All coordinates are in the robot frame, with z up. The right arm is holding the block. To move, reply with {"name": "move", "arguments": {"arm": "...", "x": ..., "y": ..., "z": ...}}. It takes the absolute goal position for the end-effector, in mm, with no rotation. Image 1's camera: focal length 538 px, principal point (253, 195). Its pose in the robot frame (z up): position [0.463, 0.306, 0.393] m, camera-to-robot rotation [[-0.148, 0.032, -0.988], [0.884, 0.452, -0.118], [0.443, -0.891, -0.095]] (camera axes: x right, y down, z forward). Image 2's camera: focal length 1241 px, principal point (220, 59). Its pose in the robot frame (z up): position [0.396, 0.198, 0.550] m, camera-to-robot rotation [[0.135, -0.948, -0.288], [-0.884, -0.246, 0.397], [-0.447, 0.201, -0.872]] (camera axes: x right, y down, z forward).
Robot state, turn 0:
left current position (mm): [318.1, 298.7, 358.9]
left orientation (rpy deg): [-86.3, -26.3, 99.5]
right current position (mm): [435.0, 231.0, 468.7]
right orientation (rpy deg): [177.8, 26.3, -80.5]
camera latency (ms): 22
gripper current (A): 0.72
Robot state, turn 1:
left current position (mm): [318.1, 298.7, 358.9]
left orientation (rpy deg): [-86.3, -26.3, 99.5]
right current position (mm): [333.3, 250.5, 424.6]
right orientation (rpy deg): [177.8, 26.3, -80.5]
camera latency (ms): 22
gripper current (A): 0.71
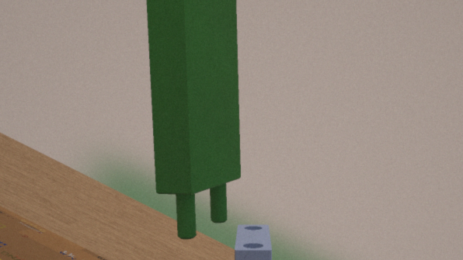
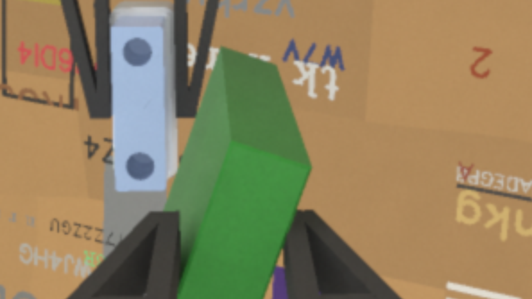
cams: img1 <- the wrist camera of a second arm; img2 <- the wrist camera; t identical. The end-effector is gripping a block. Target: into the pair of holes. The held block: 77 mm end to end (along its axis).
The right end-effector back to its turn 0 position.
{"name": "move", "arguments": {"arm": "right", "x": 435.0, "y": 231.0, "z": 468.7}}
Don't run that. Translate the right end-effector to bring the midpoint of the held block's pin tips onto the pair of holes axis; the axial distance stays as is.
{"name": "move", "arguments": {"arm": "right", "x": 334.7, "y": 262.8, "z": 430.3}}
